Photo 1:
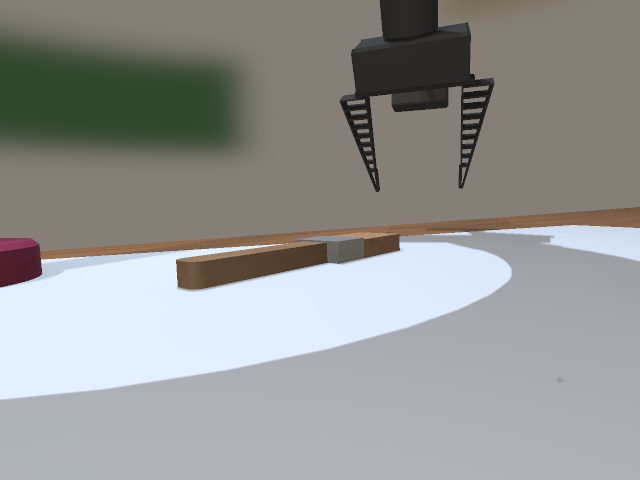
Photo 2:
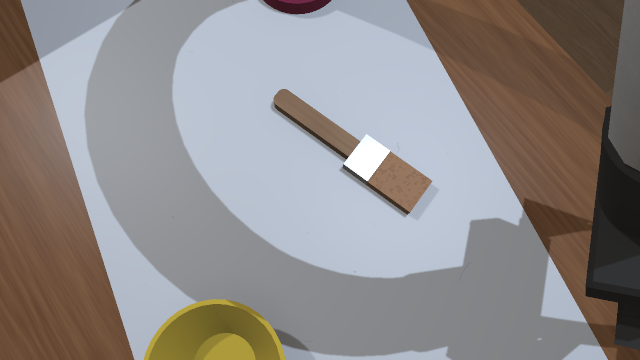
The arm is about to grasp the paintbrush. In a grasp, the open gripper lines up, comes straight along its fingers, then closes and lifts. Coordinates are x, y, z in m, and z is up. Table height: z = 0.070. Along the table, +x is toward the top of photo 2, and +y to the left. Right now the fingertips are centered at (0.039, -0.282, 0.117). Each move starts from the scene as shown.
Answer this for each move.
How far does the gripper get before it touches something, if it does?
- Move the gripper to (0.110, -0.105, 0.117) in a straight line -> All the way
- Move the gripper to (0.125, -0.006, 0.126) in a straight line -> All the way
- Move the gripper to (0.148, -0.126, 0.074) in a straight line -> About 0.168 m
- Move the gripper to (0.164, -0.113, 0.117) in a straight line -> All the way
